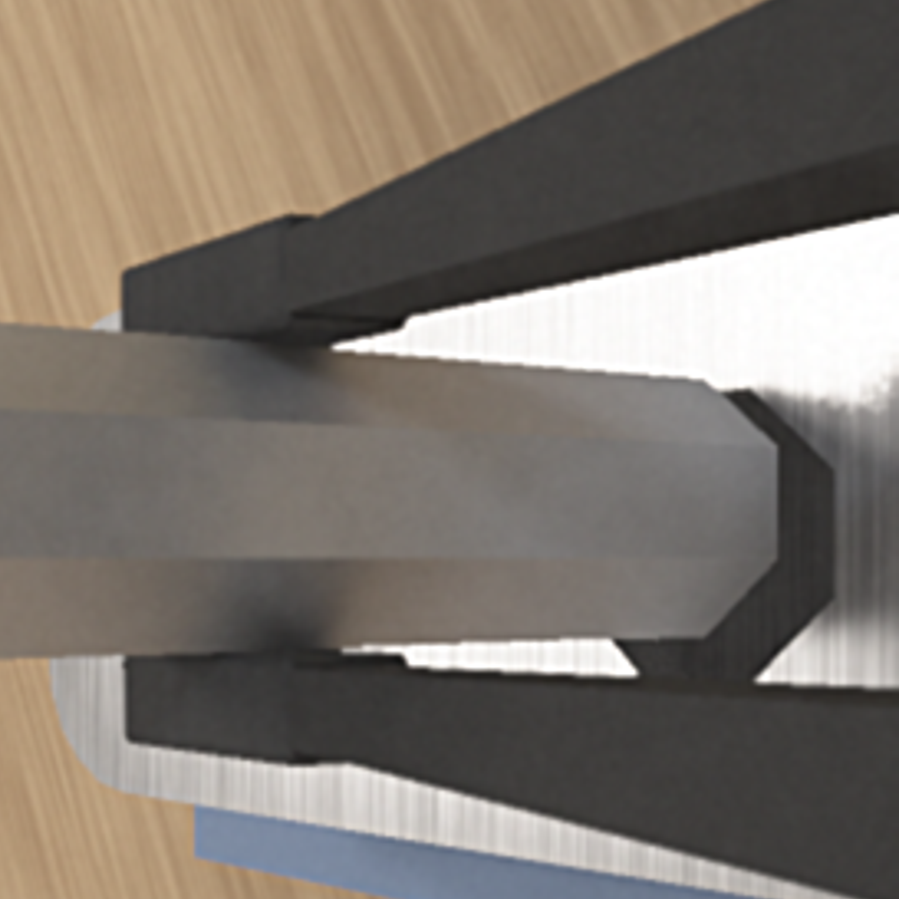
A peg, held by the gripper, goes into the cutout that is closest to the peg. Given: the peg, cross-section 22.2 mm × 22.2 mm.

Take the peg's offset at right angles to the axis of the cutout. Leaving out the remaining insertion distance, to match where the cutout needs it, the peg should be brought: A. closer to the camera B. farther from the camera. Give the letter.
A

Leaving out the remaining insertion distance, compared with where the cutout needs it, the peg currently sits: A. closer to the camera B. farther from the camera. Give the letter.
B

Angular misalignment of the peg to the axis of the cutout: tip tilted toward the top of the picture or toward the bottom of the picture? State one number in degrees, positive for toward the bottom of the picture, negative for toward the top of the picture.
0

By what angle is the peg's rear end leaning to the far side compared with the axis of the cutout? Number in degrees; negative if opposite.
-2

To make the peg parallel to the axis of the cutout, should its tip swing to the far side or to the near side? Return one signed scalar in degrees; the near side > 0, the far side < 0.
2
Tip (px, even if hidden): (665, 509)
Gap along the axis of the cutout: 2.0 mm
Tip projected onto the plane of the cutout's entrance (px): (680, 510)
